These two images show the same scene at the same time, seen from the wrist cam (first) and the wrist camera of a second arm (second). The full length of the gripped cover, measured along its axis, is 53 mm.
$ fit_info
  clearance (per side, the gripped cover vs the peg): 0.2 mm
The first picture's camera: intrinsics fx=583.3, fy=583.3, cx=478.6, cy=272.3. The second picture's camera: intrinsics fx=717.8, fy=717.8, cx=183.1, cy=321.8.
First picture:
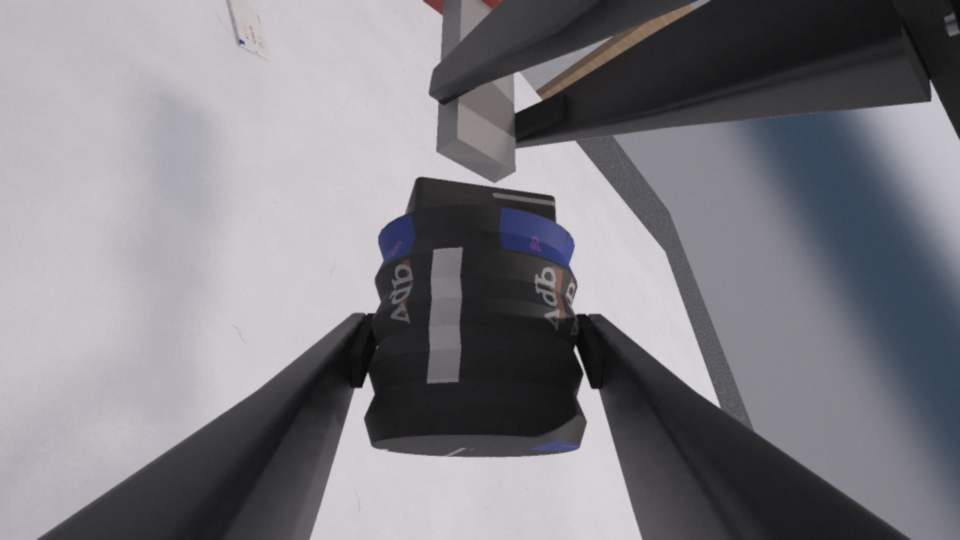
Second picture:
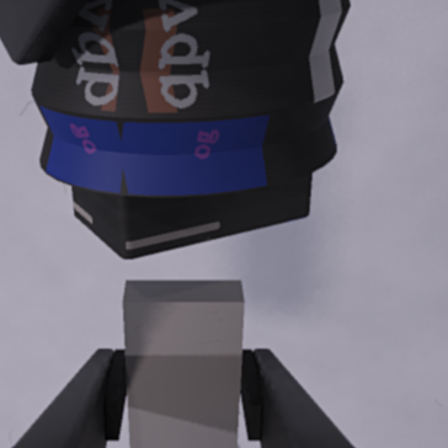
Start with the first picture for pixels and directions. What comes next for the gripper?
Twist the gripped cover 29° clockwise, as seen from its tail end. Move the gripped cover 2 mm away from the viewer. Then push it straight on.

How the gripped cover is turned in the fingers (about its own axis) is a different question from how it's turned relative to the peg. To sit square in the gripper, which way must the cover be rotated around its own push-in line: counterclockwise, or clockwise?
It must be rotated counterclockwise, by 15 degrees.

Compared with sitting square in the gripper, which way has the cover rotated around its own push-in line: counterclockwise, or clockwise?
It has rotated clockwise, by 15 degrees.

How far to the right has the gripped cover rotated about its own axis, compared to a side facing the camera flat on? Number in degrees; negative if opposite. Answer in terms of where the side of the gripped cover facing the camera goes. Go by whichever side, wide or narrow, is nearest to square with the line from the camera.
+15

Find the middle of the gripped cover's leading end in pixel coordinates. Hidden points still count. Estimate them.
(477,207)

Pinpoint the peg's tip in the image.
(476,162)

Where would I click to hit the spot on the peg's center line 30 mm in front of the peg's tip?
(475,276)

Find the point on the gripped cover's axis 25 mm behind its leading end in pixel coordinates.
(476,311)

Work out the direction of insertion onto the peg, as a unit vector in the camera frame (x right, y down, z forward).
[0.01, -0.91, 0.41]

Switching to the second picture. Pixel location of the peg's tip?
(183,290)

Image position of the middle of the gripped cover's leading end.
(191,216)

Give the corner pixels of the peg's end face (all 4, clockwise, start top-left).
(125,280), (241,280), (244,301), (122,301)

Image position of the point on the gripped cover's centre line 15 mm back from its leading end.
(190,115)

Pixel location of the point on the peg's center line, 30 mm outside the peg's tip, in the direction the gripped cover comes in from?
(183,102)

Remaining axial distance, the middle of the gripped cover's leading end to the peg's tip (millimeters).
14 mm

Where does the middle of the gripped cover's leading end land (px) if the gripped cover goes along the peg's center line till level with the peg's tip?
(190,295)

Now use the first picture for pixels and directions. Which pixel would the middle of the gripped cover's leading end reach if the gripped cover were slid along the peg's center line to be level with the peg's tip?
(478,157)

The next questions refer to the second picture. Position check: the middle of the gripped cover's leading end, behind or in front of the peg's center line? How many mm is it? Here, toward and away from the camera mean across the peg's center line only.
2 mm in front

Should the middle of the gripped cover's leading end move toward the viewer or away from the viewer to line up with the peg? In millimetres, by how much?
2 mm away

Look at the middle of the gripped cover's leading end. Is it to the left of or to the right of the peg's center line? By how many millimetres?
1 mm right

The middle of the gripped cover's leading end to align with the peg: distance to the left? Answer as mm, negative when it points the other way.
+1
